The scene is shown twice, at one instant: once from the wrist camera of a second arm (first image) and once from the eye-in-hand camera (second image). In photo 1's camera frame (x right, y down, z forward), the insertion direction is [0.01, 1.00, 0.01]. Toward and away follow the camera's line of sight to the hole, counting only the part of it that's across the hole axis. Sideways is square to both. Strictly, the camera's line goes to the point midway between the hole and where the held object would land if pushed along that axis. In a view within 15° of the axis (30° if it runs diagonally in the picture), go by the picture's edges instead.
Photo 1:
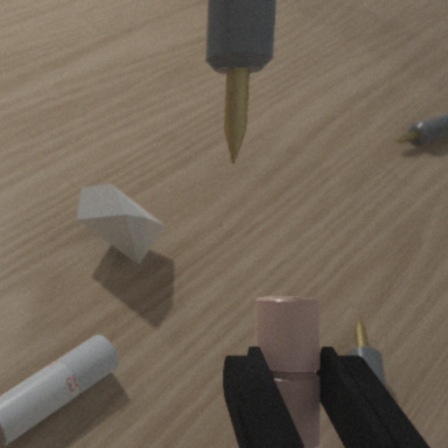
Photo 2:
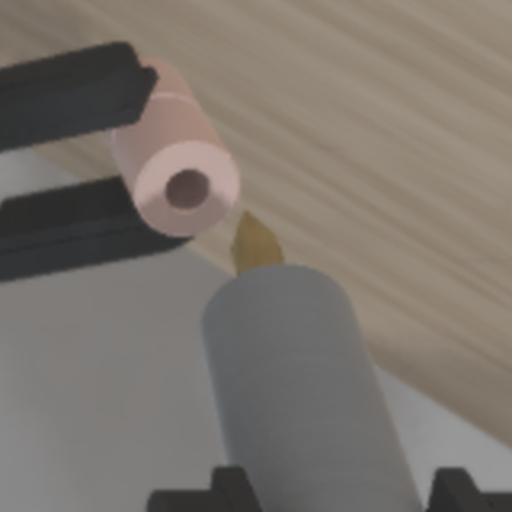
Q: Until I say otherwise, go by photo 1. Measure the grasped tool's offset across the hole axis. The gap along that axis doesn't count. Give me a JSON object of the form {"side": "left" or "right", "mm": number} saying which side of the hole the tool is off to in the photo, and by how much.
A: {"side": "left", "mm": 10}
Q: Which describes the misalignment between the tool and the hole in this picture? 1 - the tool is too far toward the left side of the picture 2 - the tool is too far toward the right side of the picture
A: 1
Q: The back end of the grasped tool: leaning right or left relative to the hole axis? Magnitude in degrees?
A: Right, 3.3°
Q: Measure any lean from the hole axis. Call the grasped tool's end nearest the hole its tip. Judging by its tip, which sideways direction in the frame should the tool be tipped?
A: Right
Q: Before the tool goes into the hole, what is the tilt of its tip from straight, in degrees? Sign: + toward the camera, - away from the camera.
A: -6.8°
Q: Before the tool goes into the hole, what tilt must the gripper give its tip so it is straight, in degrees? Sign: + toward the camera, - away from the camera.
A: +6.8°
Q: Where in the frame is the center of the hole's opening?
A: x=287, y=298
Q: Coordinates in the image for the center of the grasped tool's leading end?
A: x=233, y=163
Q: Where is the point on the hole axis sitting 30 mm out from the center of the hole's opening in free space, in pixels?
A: x=286, y=149
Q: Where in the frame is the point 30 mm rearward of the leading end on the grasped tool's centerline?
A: x=241, y=11
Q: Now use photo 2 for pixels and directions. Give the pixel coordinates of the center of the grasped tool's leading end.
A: x=245, y=212
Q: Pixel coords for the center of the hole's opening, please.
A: x=188, y=191
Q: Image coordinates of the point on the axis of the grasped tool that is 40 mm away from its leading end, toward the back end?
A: x=314, y=464
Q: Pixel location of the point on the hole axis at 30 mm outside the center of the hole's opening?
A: x=253, y=314
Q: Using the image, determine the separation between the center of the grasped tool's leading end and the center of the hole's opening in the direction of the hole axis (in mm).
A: 28 mm
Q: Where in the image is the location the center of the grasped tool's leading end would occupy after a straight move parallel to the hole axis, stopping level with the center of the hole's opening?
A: x=184, y=108
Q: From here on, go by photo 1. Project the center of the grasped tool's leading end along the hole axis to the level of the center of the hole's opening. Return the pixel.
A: x=234, y=297
